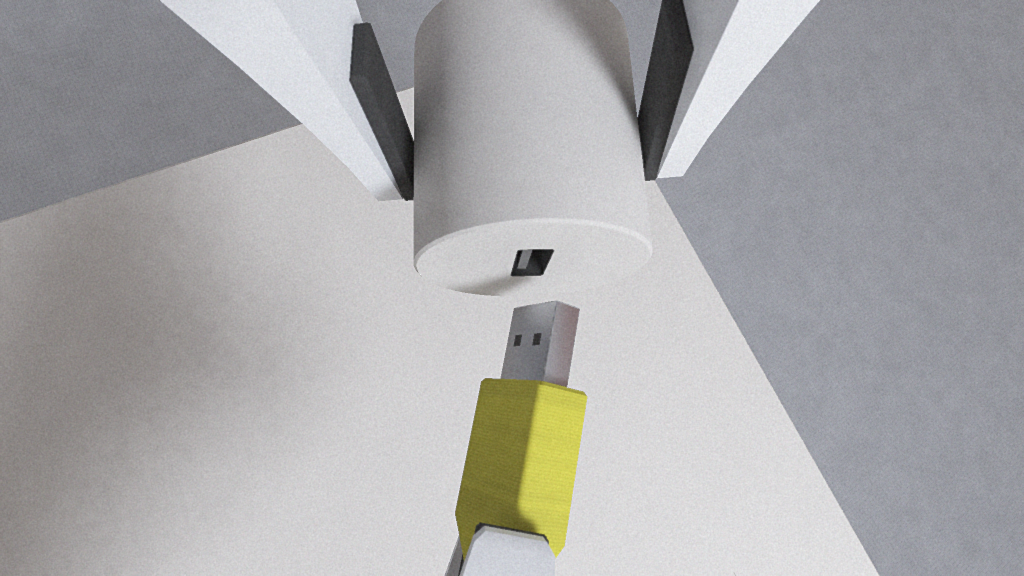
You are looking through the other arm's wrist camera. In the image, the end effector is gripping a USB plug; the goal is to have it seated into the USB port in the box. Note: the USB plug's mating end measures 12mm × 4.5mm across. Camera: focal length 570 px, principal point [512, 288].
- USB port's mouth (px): [531, 263]
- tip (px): [545, 307]
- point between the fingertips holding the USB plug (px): [506, 516]
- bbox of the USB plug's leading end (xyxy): [513, 299, 581, 314]
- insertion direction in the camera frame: [-0.04, -0.96, 0.27]
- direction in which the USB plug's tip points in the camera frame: [0.18, -0.95, 0.24]
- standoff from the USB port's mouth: 5.6 mm
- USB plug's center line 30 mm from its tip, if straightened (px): [558, 515]
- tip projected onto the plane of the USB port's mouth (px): [543, 272]
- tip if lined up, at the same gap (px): [533, 300]
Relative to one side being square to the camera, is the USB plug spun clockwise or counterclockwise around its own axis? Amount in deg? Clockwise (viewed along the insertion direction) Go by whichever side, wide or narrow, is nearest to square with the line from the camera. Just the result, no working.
clockwise, 33°
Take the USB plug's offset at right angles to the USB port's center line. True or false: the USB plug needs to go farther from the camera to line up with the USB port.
False
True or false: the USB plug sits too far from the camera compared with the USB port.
True
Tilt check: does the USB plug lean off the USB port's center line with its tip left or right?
right
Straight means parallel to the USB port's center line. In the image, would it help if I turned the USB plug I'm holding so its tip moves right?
No
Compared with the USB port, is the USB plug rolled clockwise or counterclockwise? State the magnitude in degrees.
clockwise, 27°
